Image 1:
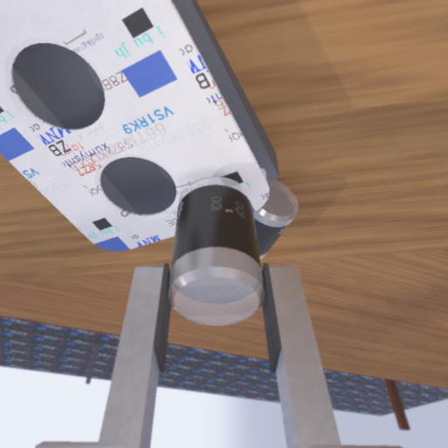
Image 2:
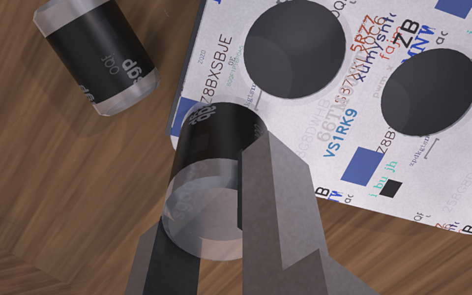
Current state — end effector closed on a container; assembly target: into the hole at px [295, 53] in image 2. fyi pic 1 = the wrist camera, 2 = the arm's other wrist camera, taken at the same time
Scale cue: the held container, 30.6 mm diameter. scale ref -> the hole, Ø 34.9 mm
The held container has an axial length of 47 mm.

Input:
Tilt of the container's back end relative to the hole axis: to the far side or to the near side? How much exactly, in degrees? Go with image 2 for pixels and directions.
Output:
Far side, 3°

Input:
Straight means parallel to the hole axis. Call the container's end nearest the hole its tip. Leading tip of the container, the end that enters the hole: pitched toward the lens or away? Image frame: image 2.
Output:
Toward the lens

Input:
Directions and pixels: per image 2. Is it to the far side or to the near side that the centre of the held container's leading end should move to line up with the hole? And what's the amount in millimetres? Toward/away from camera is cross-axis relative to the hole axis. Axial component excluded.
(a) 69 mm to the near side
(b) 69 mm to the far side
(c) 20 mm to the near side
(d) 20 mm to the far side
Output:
c

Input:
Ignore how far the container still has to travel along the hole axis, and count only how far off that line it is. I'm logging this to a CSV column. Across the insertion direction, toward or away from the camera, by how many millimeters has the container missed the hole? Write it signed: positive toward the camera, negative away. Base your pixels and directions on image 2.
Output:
-20

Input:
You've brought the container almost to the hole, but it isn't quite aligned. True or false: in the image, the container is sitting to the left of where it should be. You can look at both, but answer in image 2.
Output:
True

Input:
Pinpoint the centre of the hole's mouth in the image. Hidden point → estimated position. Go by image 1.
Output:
(137, 190)

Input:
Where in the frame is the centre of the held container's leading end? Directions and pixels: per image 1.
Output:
(215, 202)

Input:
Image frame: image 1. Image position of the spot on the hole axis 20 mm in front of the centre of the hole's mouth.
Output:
(125, 222)

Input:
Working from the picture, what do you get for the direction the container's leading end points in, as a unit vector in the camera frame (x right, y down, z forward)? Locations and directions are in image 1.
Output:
[0.02, -0.60, 0.80]

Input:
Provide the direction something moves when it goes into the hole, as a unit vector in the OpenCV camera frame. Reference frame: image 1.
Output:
[0.09, -0.61, 0.79]

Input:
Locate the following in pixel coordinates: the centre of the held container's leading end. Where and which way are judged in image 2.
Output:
(225, 130)

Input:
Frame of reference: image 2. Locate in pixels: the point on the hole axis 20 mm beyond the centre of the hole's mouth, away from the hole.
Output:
(305, 75)

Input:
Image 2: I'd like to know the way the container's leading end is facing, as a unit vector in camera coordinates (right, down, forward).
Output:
[0.01, -0.56, 0.83]

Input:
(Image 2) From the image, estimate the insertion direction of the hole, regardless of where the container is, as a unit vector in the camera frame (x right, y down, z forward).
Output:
[-0.02, -0.51, 0.86]

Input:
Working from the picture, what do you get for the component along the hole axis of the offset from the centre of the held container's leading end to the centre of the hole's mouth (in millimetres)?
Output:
7 mm

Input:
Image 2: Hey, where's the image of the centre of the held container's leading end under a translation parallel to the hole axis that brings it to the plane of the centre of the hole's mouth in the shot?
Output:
(224, 122)

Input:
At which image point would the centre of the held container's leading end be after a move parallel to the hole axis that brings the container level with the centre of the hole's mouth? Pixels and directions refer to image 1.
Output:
(215, 191)

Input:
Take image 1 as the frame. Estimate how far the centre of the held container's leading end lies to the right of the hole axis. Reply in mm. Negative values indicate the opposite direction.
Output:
34

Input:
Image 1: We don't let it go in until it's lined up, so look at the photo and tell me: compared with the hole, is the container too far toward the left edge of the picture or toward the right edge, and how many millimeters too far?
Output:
Toward the right edge, 34 mm
